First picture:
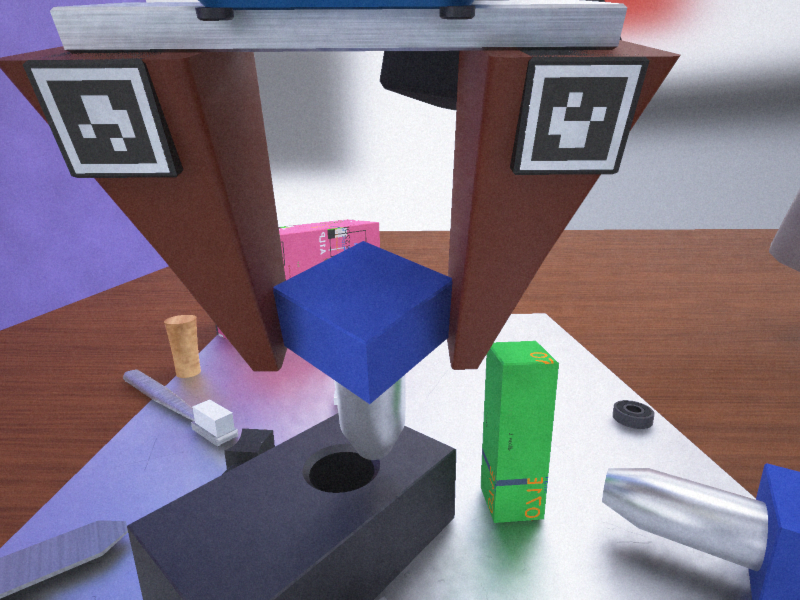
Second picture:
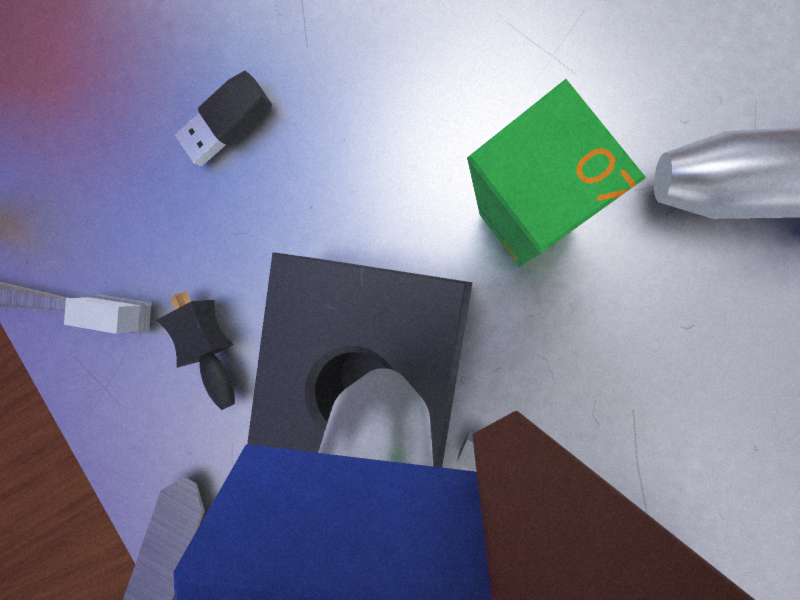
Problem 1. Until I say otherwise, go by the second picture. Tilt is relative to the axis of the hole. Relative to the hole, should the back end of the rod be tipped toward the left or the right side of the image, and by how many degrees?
Toward the left side, 10.2 degrees

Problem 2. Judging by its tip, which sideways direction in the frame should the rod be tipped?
Right

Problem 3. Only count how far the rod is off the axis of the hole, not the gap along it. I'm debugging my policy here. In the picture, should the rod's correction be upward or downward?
Downward

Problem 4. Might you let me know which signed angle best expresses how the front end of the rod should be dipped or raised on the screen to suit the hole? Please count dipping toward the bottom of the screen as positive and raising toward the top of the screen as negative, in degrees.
+15.9°

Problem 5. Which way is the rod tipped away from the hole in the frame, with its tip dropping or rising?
rising

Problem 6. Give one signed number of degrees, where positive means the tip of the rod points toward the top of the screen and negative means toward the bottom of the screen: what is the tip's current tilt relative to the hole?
15.9

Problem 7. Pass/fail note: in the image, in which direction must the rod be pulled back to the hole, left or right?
Left
